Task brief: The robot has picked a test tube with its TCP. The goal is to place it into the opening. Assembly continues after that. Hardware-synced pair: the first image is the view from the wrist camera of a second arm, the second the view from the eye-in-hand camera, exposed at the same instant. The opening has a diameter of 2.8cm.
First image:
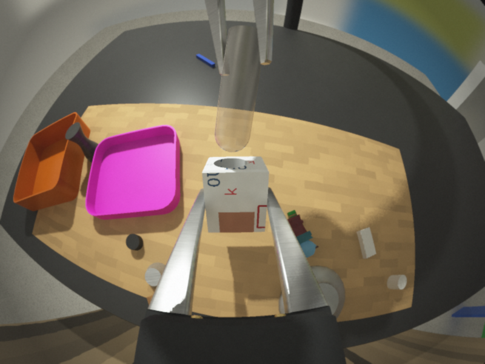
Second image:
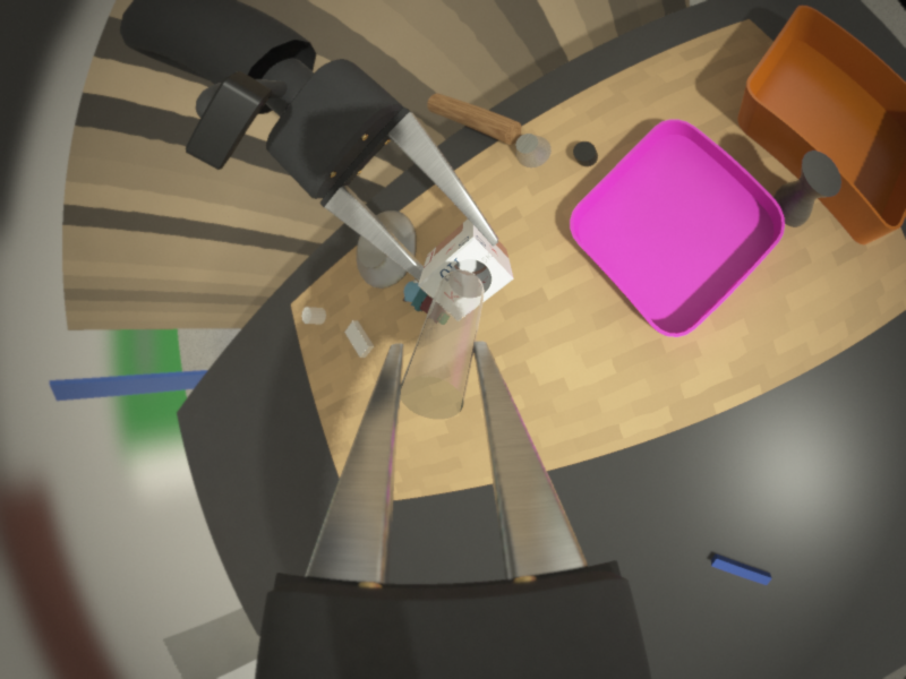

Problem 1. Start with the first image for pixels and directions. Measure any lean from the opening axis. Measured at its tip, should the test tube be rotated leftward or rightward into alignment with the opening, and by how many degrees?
Rightward, 8°
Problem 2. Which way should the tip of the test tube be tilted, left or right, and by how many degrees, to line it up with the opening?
Right, 8 degrees
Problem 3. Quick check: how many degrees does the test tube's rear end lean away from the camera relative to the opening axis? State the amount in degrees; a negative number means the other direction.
-1
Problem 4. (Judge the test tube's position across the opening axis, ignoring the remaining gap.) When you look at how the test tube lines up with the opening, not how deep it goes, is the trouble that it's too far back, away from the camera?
No
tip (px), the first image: (230, 151)
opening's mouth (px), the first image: (230, 162)
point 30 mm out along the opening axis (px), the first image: (229, 126)
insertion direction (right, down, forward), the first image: [0.01, 0.91, 0.40]
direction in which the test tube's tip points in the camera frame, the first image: [-0.14, 0.90, 0.42]
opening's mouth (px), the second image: (470, 279)
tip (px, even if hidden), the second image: (464, 281)
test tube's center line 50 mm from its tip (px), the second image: (449, 331)
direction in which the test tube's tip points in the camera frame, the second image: [0.18, -0.64, 0.74]
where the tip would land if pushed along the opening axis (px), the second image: (464, 274)
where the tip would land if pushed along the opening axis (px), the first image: (230, 164)
